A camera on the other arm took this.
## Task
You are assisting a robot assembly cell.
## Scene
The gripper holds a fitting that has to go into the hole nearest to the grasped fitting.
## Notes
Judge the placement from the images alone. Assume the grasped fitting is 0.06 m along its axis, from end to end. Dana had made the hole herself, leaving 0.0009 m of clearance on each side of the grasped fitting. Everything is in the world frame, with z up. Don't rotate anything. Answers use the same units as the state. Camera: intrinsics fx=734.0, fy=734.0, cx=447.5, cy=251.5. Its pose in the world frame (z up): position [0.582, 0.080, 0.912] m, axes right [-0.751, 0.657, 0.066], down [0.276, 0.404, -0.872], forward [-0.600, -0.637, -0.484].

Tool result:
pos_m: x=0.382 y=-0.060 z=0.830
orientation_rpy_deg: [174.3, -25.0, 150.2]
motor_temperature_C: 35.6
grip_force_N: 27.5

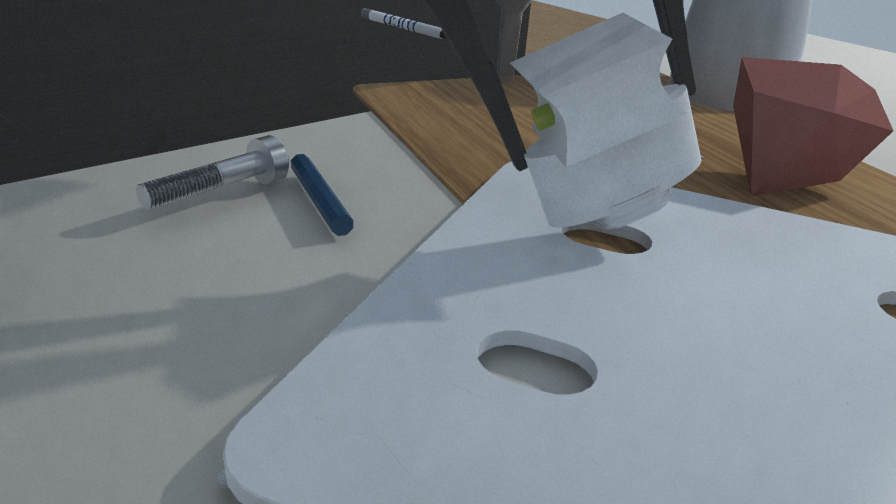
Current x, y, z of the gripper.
x=0.382 y=-0.060 z=0.830

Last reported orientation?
[174.3, -25.0, 150.2]
